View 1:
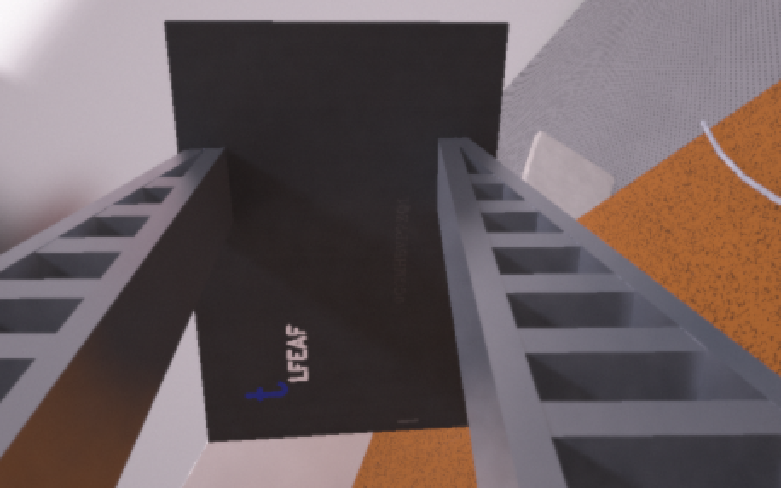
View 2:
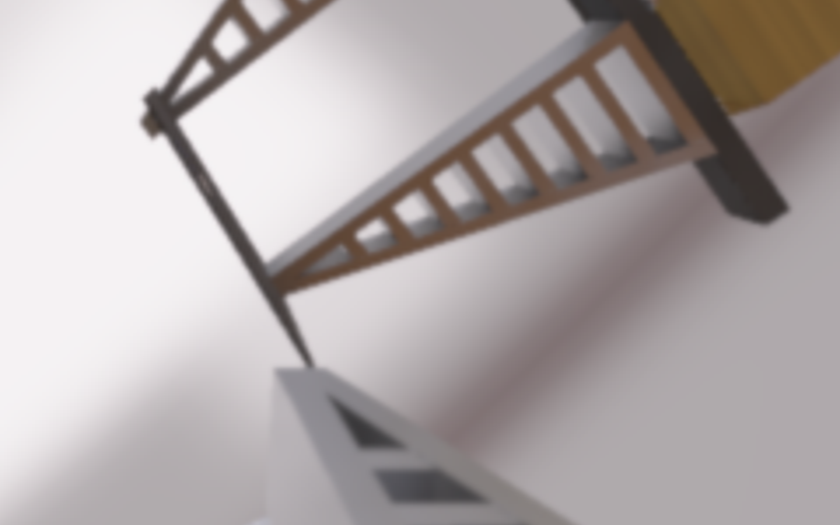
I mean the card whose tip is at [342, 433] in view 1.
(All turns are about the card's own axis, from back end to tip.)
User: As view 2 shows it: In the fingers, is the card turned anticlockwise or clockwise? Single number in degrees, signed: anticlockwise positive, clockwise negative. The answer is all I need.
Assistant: -5
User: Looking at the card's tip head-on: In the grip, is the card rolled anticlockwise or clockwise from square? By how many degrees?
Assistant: 5° clockwise
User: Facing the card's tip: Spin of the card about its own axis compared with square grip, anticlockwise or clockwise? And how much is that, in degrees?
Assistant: 5° clockwise
